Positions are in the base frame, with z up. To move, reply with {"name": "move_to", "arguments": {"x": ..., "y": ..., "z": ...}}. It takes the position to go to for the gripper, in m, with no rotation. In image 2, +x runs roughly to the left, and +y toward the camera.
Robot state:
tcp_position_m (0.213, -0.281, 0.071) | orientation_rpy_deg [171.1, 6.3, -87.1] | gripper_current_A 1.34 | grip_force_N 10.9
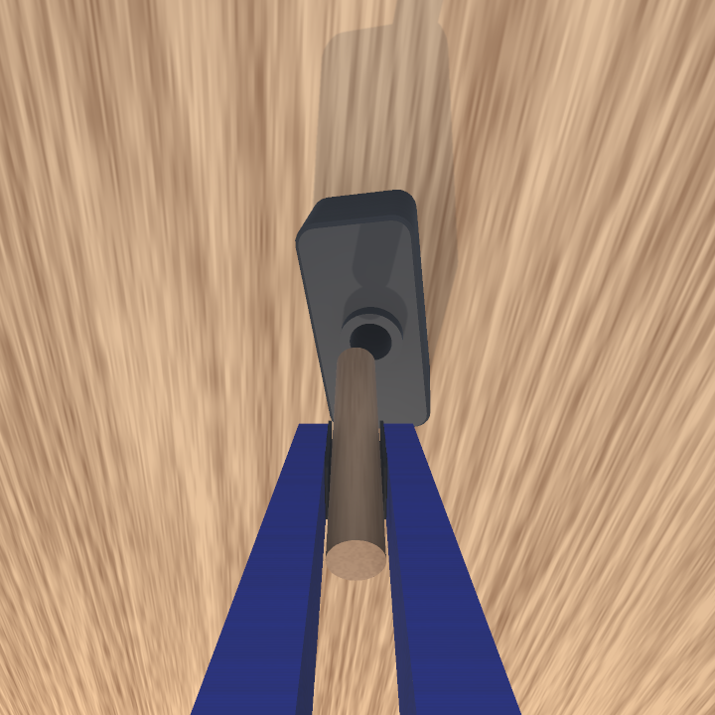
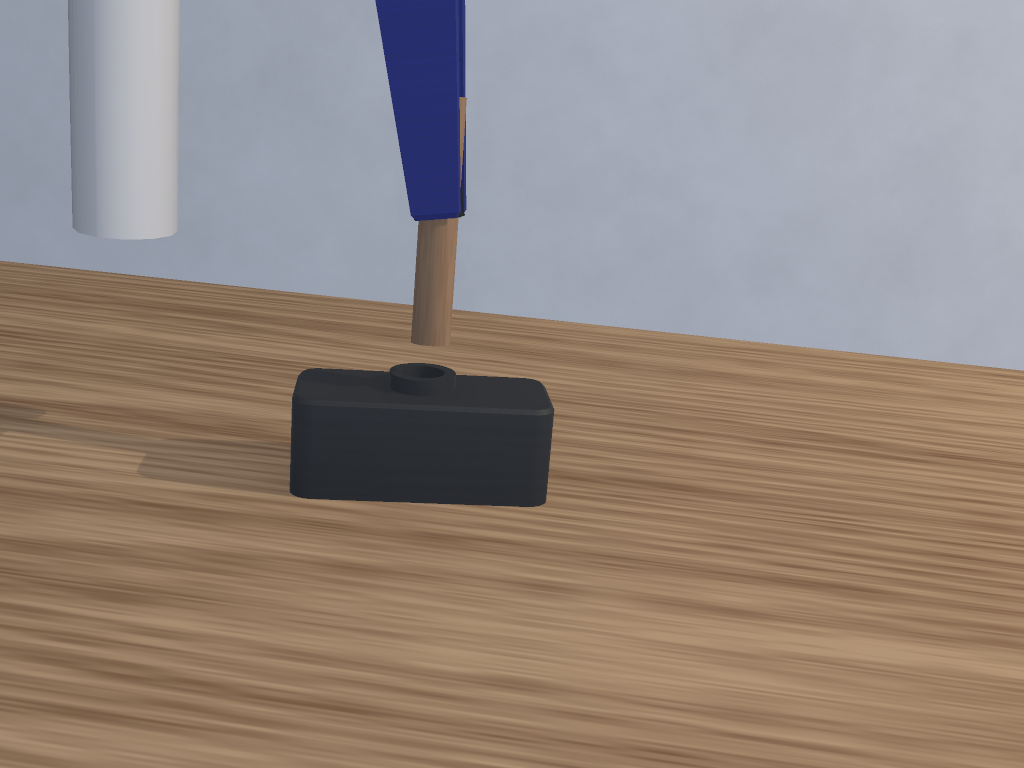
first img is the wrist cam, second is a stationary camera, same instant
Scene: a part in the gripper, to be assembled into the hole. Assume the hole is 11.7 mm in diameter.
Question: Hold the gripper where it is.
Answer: {"name": "move_to", "arguments": {"x": 0.213, "y": -0.281, "z": 0.071}}
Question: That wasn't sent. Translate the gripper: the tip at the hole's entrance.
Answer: {"name": "move_to", "arguments": {"x": 0.215, "y": -0.284, "z": 0.062}}
